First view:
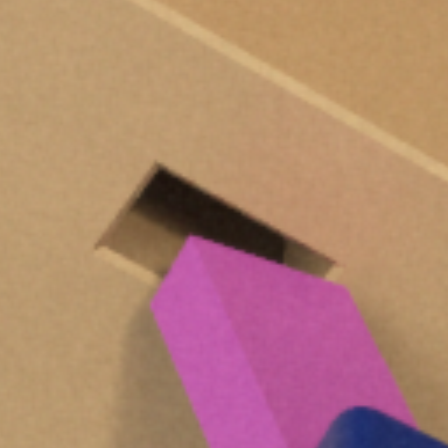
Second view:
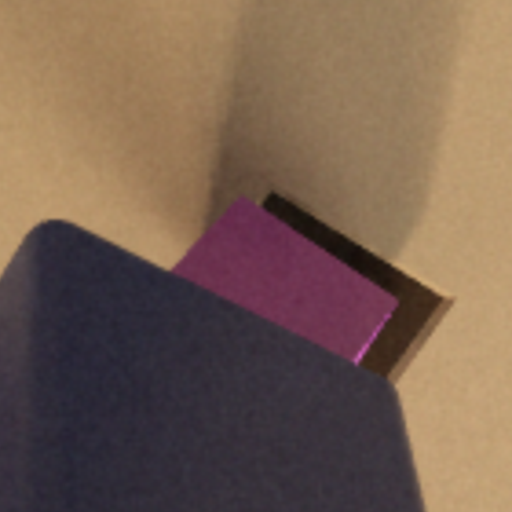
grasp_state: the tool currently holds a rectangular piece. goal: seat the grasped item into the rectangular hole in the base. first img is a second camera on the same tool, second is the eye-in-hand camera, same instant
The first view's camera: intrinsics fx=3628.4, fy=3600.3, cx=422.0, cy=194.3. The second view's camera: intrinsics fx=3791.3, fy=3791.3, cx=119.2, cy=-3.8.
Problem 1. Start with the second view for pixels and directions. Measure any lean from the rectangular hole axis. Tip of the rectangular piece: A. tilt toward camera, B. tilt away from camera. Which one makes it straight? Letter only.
A
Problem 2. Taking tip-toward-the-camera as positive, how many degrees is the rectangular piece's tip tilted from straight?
-6 degrees
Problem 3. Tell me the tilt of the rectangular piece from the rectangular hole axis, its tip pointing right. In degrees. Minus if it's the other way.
17
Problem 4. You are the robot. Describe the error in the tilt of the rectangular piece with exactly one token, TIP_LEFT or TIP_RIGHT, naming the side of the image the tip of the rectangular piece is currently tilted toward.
TIP_RIGHT
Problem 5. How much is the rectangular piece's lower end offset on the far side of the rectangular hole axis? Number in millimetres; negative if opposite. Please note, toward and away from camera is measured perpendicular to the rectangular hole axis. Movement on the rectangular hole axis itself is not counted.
-1.3
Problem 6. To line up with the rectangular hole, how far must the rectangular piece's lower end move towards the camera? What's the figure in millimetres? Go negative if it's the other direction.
-1.3
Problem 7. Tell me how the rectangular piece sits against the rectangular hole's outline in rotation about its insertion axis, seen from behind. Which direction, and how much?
Counterclockwise, 3 degrees
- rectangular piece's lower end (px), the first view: (248, 295)
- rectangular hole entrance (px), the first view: (218, 259)
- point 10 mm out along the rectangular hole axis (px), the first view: (204, 371)
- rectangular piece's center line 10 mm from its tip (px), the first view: (303, 411)
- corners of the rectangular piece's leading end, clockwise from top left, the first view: (190, 234), (346, 286), (305, 355), (149, 304)
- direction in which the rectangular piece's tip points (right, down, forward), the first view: [-0.29, -0.51, 0.81]
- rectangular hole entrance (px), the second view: (327, 291)
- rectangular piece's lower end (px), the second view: (297, 282)
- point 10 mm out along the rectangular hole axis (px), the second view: (342, 367)
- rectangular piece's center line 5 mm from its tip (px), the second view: (270, 314)
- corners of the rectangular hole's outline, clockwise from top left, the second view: (272, 193), (445, 300), (382, 387), (210, 281)
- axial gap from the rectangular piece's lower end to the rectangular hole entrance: 1.6 mm
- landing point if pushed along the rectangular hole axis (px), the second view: (295, 270)
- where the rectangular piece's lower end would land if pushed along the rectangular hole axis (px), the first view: (250, 278)
